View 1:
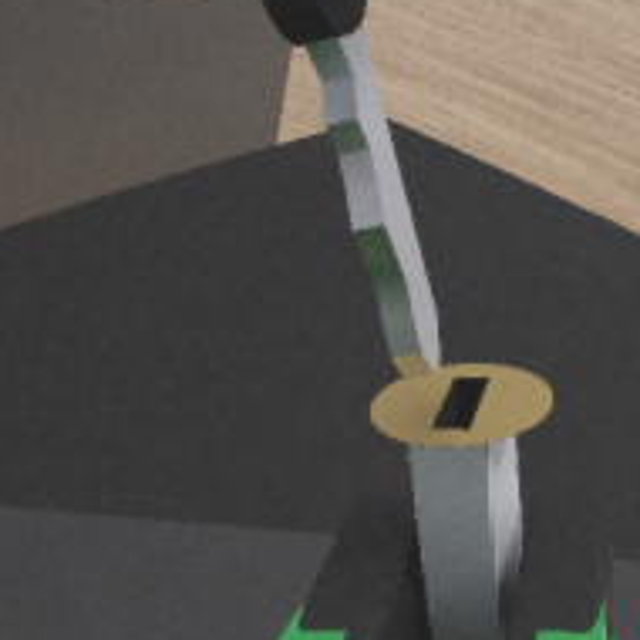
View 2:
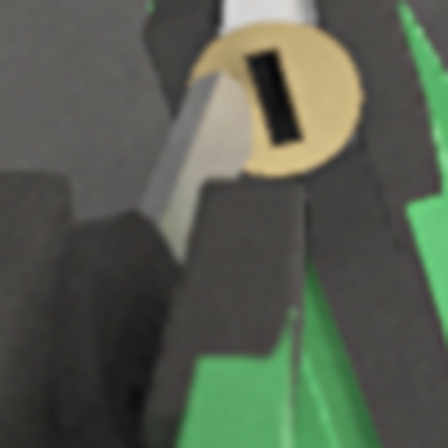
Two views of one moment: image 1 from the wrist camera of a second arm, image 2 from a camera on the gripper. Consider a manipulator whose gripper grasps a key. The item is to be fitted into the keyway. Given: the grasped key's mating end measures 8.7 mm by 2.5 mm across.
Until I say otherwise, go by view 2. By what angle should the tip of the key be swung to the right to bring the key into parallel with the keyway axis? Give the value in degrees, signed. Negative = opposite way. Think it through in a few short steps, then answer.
Tip at (232, 102)
30 mm back along its center line: (158, 299)
If it were straight, that would be at (223, 281)
The difference has a component of 64.7 px to the left
At about 14.18 px/mm, that's 64.7 / 14.18 = 4.6 mm
Its back end leans asin(4.6 / 30) = 9° that way, so its tip points to the right
Answer: -9
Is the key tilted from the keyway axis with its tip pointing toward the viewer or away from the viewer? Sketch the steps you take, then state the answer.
Tip at (232, 102)
30 mm back along its center line: (158, 299)
If it were straight, that would be at (223, 281)
The difference has a component of 22.9 px away from the viewer
At about 12.19 px/mm, that's 22.9 / 12.19 = 1.9 mm
Its back end leans asin(1.9 / 30) = 4° that way, so its tip points toward the viewer
Answer: toward
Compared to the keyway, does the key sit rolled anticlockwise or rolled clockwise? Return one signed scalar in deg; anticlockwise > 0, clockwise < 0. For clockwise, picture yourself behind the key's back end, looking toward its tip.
+4
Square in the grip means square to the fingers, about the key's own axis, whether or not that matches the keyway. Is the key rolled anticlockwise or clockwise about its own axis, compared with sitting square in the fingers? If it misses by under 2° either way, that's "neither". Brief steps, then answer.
Across its tip, its midline runs from (219, 105) to (246, 99)
Square in the fingers, that would run from (218, 101) to (247, 103)
So it's rolled about 19° anticlockwise
Answer: anticlockwise
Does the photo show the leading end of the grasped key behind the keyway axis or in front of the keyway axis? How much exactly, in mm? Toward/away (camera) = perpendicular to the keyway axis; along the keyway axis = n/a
in front, 0.5 mm
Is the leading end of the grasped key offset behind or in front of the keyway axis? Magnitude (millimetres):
in front, 0.5 mm
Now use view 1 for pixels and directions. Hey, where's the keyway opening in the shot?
(461, 403)
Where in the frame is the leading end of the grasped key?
(423, 370)
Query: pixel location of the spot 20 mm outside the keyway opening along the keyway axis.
(442, 162)
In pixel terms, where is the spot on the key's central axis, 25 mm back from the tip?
(342, 73)
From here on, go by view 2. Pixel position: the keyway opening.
(274, 98)
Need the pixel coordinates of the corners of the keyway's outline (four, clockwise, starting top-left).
(242, 54), (278, 45), (305, 141), (271, 149)
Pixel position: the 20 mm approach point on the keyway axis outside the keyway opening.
(274, 207)
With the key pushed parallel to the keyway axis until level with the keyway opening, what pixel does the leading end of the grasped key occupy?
(233, 91)
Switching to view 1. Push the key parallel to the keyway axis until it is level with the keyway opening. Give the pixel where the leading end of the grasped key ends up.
(425, 394)
